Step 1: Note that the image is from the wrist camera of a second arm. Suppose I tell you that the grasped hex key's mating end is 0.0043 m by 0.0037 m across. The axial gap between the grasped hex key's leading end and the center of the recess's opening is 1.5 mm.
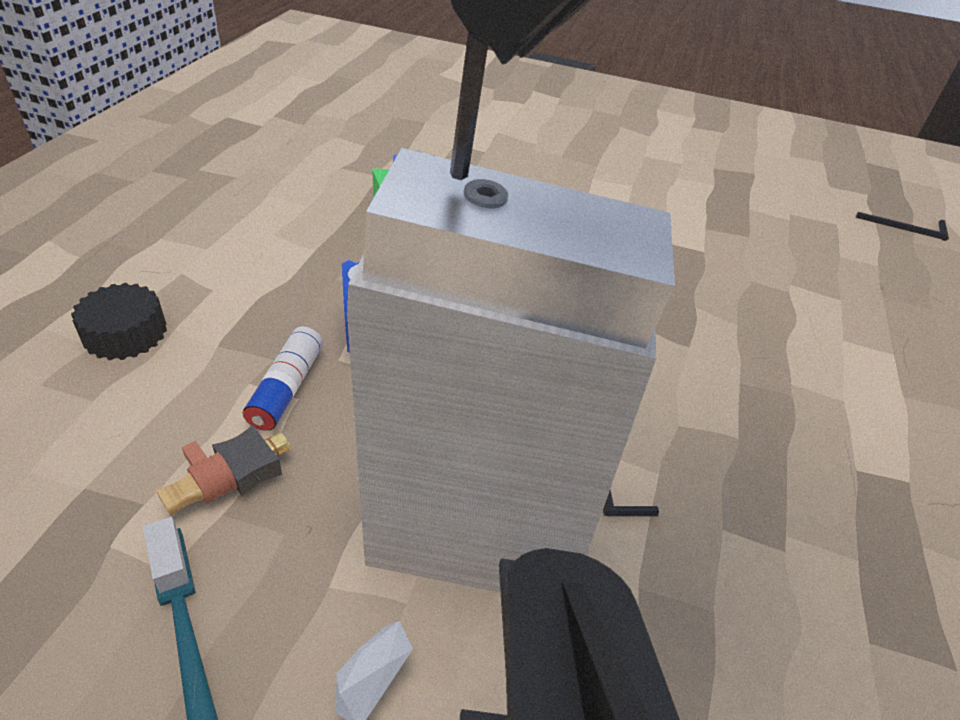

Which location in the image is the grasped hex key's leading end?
(458, 175)

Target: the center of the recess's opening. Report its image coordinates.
(486, 190)

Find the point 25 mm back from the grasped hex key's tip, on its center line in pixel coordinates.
(474, 67)

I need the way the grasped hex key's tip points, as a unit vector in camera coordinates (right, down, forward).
[-0.14, 0.66, 0.74]

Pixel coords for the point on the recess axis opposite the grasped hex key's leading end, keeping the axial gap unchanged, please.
(487, 184)

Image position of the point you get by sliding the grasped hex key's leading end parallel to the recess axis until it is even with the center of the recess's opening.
(457, 181)

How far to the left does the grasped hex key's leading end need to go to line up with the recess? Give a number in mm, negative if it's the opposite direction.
-6.7

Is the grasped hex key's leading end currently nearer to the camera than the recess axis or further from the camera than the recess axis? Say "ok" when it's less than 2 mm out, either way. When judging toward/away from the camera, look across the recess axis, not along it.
ok

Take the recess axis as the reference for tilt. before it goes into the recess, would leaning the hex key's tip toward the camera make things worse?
no

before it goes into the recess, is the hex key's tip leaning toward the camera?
no
